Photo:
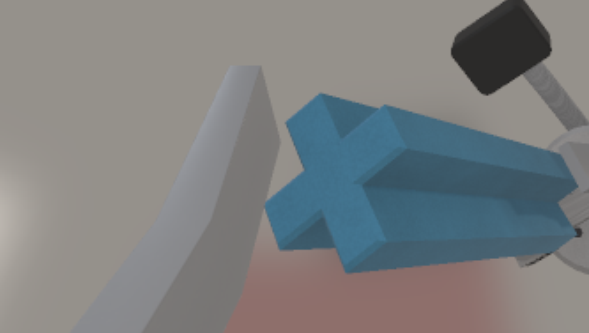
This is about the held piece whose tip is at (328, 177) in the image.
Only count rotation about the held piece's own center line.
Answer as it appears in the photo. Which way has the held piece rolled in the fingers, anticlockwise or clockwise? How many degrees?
5 deg anticlockwise
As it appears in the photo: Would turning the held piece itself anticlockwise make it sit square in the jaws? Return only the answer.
no
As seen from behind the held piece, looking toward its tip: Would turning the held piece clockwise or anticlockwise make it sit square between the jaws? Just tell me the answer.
anticlockwise
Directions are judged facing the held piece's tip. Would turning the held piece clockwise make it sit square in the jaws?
yes
